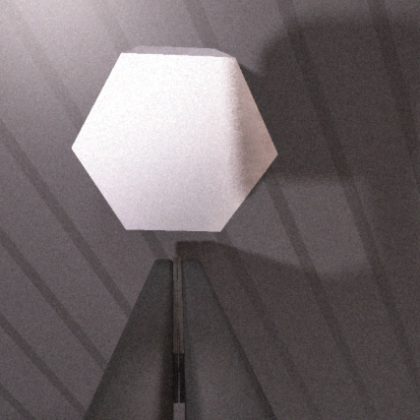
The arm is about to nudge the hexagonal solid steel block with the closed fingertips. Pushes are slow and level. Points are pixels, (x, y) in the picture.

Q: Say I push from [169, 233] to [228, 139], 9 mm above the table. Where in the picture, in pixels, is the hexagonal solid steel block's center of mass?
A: [175, 128]

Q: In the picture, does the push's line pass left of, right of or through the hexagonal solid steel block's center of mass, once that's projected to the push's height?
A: Right of it

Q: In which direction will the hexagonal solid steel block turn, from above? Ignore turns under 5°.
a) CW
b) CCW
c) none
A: b
